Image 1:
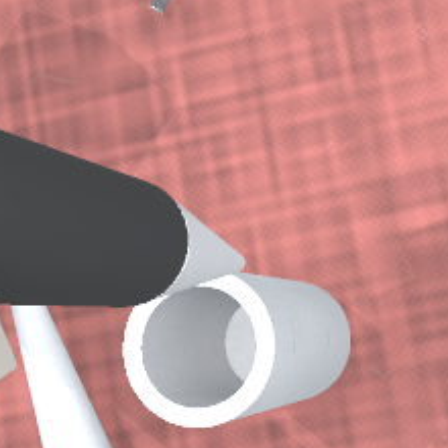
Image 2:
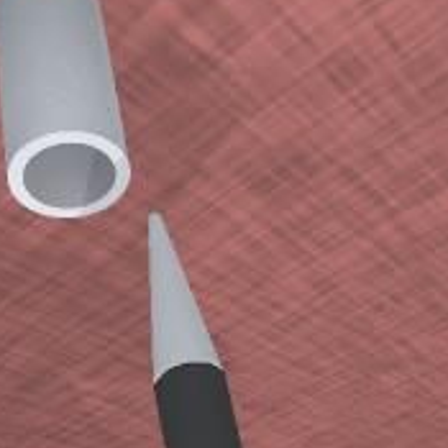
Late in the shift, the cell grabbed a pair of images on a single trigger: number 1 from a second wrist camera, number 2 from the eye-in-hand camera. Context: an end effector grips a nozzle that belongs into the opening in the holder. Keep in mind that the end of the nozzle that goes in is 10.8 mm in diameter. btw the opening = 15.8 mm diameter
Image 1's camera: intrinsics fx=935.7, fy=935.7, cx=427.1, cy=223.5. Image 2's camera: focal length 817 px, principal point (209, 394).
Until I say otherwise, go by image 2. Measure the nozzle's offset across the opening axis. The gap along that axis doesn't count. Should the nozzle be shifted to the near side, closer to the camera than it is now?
Yes

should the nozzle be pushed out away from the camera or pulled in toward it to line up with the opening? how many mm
pulled in toward the camera, 2.5 mm

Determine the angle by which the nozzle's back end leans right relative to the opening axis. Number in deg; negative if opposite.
1

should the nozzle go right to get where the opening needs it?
no

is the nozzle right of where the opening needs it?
yes

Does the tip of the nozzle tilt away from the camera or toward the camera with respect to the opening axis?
Toward

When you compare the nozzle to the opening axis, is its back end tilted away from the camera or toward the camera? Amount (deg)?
3 deg away
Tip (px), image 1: (236, 262)
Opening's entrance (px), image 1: (198, 346)
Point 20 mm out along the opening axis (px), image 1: (126, 351)
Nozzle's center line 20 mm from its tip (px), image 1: (175, 251)
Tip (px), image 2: (154, 217)
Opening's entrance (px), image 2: (69, 177)
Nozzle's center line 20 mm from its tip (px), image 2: (175, 317)
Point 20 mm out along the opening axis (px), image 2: (83, 271)
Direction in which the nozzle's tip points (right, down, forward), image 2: [-0.20, -0.89, 0.41]
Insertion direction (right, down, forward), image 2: [-0.18, -0.87, 0.45]
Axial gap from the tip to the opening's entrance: 0.91 cm
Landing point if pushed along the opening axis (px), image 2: (146, 176)
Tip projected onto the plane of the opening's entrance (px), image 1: (261, 267)
